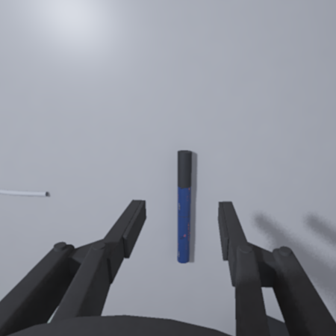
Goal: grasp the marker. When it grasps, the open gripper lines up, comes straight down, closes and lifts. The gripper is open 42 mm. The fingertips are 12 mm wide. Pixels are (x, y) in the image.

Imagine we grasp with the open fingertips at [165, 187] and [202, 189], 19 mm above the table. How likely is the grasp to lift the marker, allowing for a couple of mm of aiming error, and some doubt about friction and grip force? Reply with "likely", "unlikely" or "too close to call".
unlikely
